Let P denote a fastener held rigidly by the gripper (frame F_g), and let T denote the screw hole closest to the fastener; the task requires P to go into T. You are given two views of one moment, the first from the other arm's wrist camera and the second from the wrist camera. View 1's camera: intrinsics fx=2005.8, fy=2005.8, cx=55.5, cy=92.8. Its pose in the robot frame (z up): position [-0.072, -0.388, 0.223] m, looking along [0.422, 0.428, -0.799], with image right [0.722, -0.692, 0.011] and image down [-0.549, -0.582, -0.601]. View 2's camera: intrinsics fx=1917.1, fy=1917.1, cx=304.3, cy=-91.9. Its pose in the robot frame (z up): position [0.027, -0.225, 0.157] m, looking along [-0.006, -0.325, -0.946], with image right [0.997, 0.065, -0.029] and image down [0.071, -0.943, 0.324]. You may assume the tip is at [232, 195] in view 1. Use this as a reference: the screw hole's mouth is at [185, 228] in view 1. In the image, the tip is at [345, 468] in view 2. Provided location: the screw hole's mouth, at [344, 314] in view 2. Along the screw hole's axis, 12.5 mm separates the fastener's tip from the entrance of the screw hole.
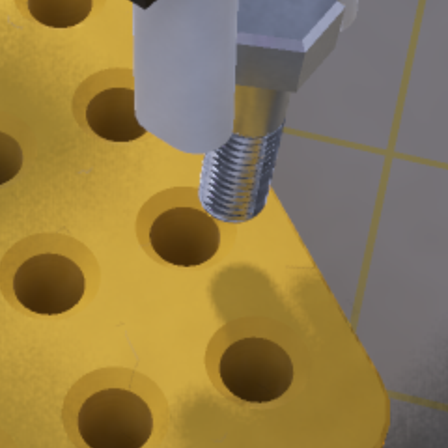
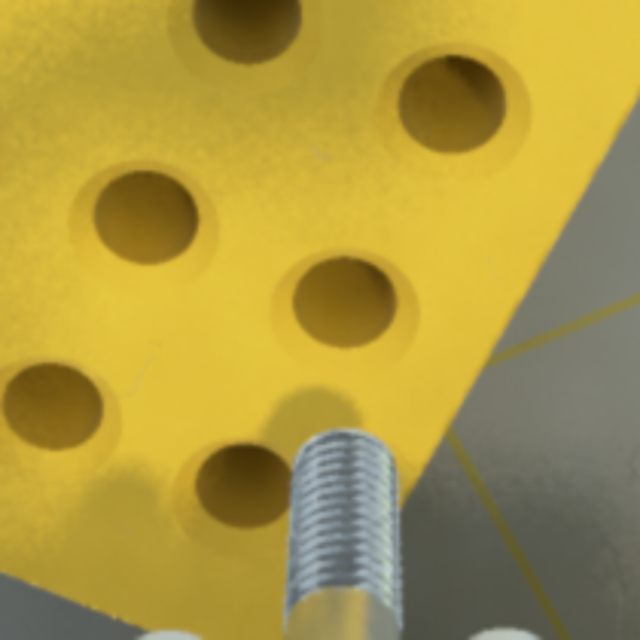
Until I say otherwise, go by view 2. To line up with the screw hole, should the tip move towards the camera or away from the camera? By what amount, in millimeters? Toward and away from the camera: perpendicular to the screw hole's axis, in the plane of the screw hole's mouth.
5.7 mm towards

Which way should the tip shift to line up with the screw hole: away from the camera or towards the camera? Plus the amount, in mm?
5.7 mm towards

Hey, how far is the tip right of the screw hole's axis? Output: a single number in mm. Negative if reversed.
0.2

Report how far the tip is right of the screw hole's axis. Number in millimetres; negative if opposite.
0.2

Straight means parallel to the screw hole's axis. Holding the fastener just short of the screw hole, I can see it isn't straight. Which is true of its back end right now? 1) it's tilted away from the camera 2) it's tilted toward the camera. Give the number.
1

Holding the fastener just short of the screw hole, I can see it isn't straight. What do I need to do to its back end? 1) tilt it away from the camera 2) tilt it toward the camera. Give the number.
2
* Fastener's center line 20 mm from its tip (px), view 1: [253, 93]
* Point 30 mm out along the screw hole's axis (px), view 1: [203, 75]
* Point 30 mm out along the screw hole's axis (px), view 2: [340, 553]
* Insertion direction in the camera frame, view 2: [0.03, -0.32, 0.95]
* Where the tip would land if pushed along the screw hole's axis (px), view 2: [346, 375]
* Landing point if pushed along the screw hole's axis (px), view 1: [223, 254]
